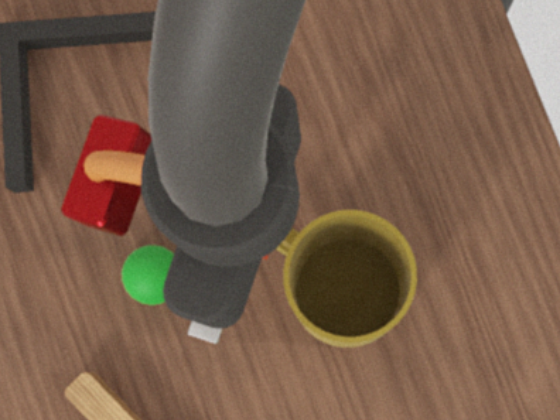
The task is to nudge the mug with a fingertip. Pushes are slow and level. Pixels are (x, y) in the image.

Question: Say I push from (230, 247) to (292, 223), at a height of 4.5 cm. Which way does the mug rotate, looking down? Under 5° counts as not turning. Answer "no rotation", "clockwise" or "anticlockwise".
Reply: clockwise
